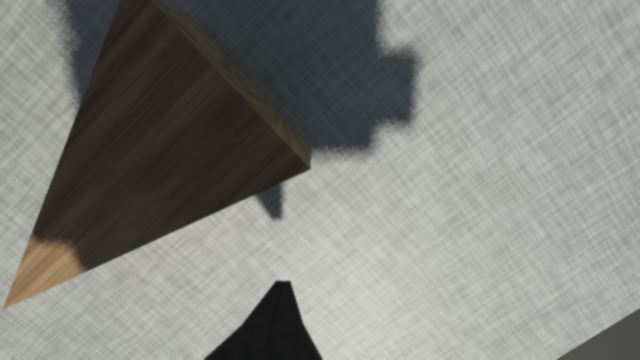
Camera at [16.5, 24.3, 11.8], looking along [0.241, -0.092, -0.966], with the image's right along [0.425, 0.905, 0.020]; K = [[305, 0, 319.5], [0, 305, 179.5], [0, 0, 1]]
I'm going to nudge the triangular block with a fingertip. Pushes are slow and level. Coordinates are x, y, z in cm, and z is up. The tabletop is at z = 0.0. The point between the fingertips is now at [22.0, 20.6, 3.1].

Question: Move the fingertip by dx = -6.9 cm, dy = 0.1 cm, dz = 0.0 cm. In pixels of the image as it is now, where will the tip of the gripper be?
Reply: [173, 104]

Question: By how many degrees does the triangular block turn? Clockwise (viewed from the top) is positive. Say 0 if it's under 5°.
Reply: -45
